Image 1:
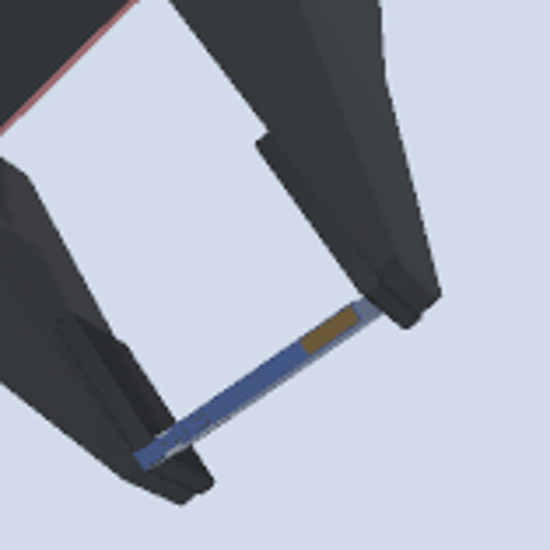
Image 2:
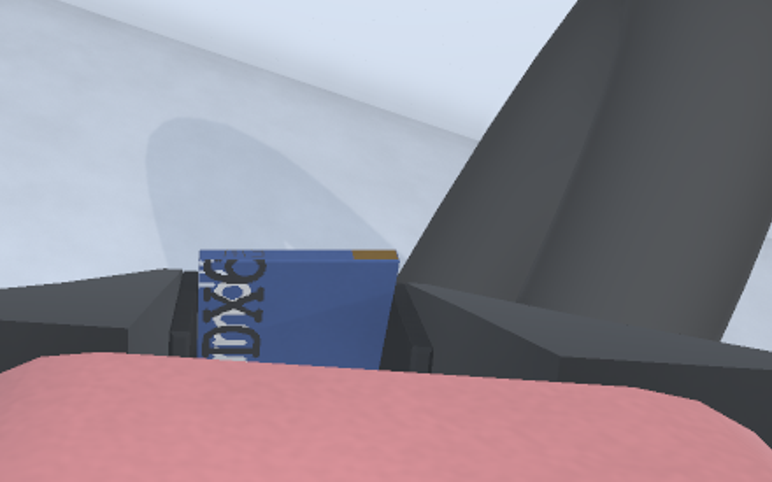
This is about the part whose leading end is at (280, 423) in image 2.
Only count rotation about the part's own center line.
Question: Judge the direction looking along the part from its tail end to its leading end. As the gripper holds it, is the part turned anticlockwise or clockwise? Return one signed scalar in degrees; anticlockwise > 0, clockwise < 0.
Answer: 5
